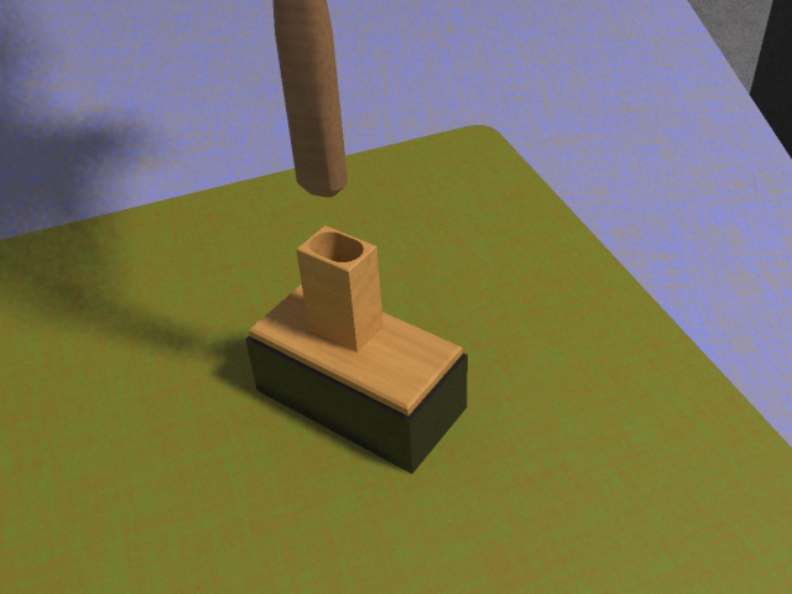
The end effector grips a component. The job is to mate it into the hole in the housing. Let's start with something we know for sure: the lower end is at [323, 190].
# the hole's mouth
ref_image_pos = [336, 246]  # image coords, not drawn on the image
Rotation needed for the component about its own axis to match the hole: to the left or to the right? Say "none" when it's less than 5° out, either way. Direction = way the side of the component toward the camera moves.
Left
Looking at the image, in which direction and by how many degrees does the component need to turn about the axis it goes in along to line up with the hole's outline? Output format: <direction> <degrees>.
clockwise 16
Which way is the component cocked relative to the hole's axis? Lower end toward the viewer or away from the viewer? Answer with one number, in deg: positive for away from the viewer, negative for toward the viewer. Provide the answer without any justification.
0
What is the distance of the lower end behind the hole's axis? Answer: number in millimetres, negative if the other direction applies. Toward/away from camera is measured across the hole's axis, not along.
-2
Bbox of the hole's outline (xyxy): [309, 232, 363, 262]
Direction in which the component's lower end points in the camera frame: [0.05, 0.75, 0.66]
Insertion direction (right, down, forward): [0.05, 0.75, 0.66]
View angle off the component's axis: 56°
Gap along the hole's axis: 24 mm
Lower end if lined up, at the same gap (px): [329, 186]
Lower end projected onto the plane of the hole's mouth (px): [330, 251]
